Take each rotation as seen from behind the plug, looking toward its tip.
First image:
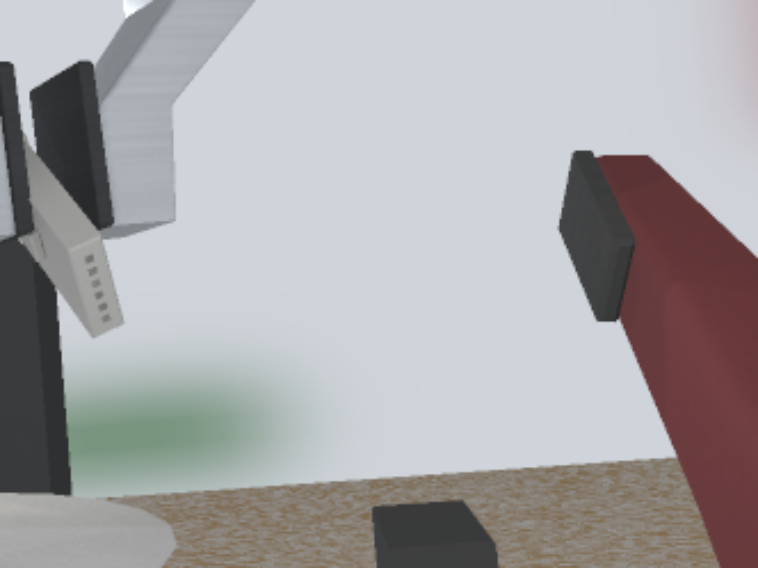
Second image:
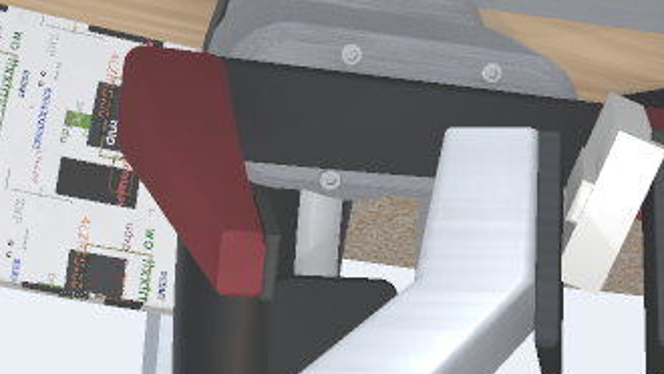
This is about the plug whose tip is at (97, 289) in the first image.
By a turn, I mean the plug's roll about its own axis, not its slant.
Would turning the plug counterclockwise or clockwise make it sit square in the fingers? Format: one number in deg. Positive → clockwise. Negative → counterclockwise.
-23.5
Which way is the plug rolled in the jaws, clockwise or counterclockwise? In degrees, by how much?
clockwise, 23.5 deg
